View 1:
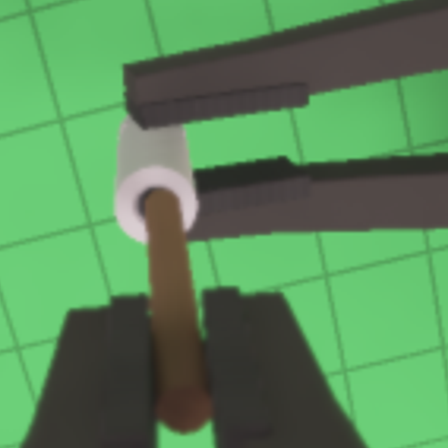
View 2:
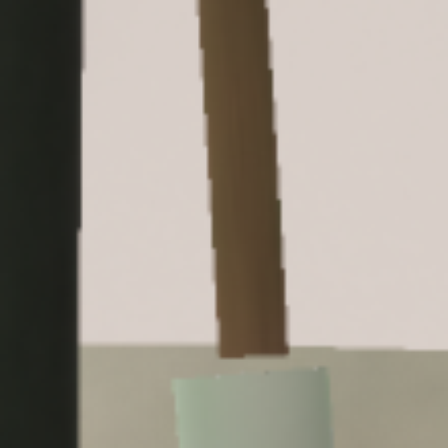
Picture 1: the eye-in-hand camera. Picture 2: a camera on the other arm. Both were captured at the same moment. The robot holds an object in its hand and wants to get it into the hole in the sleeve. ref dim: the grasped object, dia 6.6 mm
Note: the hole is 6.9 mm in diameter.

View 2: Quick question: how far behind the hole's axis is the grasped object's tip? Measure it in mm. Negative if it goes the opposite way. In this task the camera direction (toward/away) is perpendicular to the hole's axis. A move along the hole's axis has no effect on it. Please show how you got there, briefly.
View 2: tip at (253, 356), hole at (250, 372)
View 1: tip at (162, 206), hole at (155, 206)
Let g be the gap along the axis, d the offset away from view 2's camera, and s the offset to the right in view 2
s ≈ 0.5 mm
In view 2 it looks 1.5 mm out along the axis: 1.0 g = 1.5
In view 1 it looks 1.3 mm across the axis (right is positive): -1.0 d - 0.03 s = 1.3
Solving: g = 1.5 mm, d = -1.3 mm
=> -1.3
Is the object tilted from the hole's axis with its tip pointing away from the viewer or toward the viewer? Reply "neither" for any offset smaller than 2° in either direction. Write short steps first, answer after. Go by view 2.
Tip at (253, 356)
30 mm back along its center line: (235, 47)
If it were straight, that would be at (224, 49)
The difference has a component of 1.0 px toward the viewer
At about 2.45 px/mm, that's 1.0 / 2.45 = 0.4 mm
Its tail end leans asin(0.4 / 30) = 1° that way, so its tip points away from the viewer
=> neither
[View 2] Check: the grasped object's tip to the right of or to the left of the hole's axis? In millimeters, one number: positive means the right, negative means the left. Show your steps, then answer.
Tip at (253, 356), hole at (250, 372)
Gap along the axis ≈ 1.5 mm
Pushed straight in, it lands at (255, 372)
Its miss has a component of 4.9 px to the right
Scale that way ≈ 10.53 px/mm
Offset = 4.9 / 10.53 = 0.5 mm
=> +0.5
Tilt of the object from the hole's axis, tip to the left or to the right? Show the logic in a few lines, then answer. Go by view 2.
Tip at (253, 356)
30 mm back along its center line: (235, 47)
If it were straight, that would be at (224, 49)
The difference has a component of 11.2 px to the right
At about 10.57 px/mm, that's 11.2 / 10.57 = 1.1 mm
Its tail end leans asin(1.1 / 30) = 2° that way, so its tip points to the left
=> left
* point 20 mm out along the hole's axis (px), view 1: (158, 250)
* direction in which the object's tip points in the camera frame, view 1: [0.00, -0.42, 0.91]
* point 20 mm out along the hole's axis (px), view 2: (231, 167)
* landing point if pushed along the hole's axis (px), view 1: (162, 203)
